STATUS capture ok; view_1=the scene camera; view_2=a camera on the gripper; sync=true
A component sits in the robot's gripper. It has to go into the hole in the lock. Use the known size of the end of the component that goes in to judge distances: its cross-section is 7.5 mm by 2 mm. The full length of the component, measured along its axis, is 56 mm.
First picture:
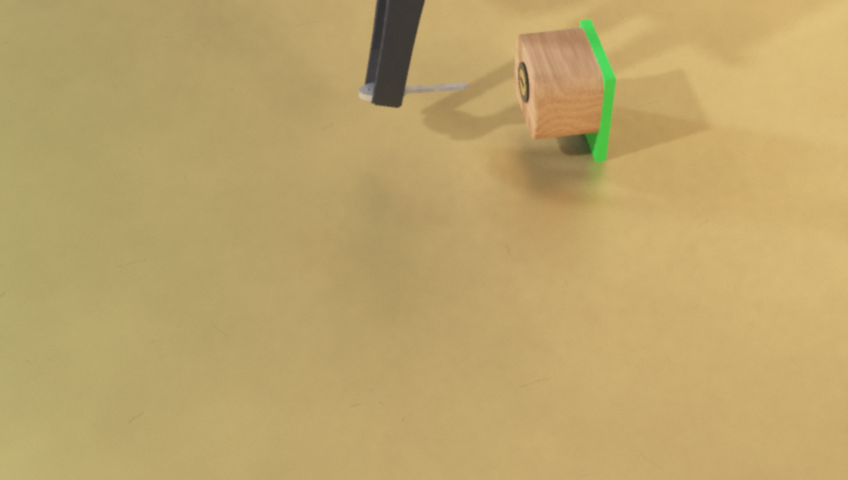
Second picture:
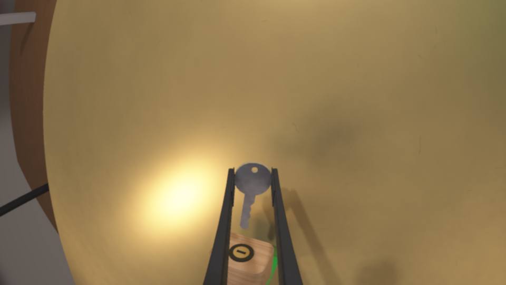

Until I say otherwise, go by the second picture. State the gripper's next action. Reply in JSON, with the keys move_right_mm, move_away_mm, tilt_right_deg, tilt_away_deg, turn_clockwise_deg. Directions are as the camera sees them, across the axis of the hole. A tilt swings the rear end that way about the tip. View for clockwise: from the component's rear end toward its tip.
{"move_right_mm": -2.4, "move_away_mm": 0.8, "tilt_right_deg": -8, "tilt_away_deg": 1, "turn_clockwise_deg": 23}
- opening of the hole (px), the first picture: (522,82)
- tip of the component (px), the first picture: (468,85)
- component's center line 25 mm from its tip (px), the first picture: (419,88)
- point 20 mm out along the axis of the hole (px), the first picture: (483,86)
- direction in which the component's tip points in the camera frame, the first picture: [1.00, -0.06, 0.00]
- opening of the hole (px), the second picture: (241,252)
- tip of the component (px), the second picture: (244,228)
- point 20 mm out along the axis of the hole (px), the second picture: (241,234)
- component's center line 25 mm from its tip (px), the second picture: (248,201)
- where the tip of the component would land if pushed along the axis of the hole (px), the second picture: (244,252)
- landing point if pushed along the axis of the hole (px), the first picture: (521,79)
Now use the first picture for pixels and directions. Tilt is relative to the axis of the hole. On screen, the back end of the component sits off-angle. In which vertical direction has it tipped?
Up
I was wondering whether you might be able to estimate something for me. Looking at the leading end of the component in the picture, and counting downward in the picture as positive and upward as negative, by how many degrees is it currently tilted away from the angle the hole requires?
+2.8°
